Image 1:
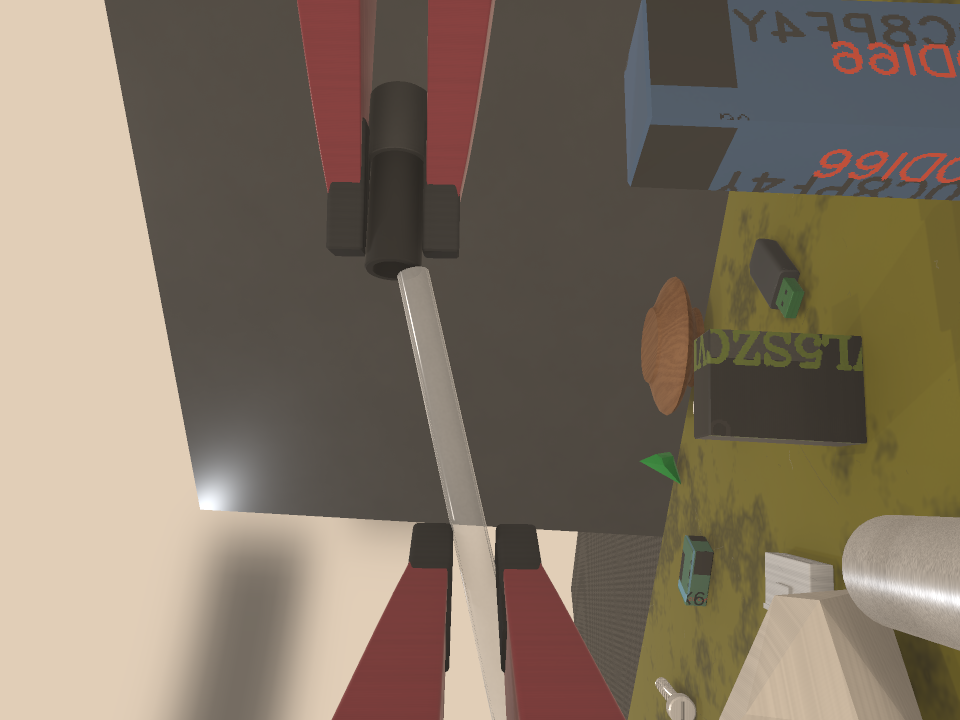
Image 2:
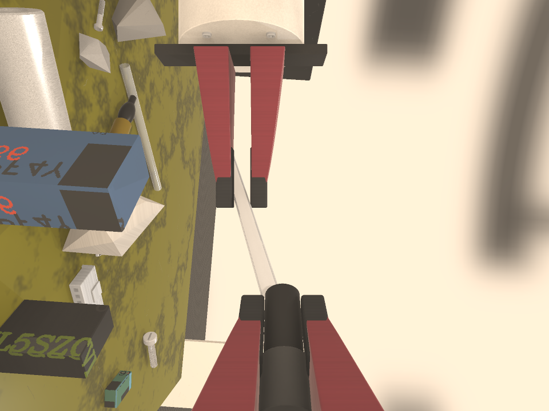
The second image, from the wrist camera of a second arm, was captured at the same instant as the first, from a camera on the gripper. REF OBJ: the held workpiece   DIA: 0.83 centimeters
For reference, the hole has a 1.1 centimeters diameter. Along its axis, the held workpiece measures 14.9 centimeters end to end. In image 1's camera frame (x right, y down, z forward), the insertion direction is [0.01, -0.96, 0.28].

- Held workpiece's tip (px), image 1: [413, 273]
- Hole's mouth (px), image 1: [393, 270]
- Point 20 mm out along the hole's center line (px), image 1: [389, 342]
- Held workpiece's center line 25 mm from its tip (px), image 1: [432, 363]
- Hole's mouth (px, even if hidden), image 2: [282, 294]
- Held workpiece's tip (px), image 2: [270, 291]
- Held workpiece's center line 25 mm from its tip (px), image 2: [258, 253]
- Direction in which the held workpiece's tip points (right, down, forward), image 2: [0.24, 0.56, -0.80]
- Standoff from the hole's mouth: 1.1 mm
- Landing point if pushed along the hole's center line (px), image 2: [270, 293]
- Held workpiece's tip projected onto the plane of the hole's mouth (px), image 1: [413, 269]
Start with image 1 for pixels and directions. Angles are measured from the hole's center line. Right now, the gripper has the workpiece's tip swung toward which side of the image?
Left
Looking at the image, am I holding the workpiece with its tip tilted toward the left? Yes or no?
Yes
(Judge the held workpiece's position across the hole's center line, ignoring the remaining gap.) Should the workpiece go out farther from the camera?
Yes
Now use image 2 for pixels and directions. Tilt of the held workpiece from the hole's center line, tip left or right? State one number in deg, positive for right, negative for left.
14
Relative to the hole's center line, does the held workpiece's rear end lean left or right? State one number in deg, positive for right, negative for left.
-14
